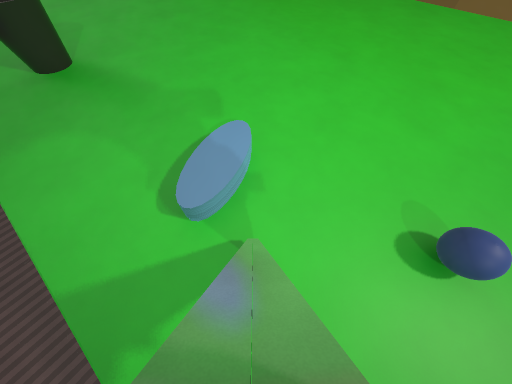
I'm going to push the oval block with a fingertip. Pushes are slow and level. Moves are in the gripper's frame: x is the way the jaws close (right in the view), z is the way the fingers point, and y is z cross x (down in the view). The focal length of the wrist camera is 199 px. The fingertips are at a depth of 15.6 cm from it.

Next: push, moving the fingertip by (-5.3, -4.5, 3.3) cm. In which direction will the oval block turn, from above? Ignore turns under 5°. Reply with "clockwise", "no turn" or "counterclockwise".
clockwise
